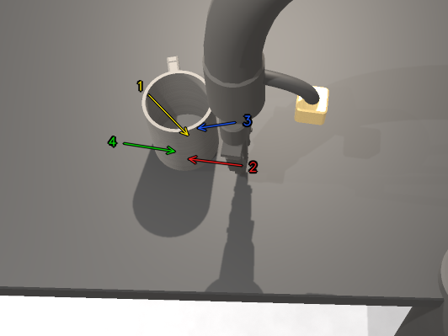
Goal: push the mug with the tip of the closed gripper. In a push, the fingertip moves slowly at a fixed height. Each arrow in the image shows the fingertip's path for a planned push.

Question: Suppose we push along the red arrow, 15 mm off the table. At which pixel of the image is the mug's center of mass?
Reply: [182, 119]

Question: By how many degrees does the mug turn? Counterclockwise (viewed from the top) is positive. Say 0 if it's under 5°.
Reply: -12
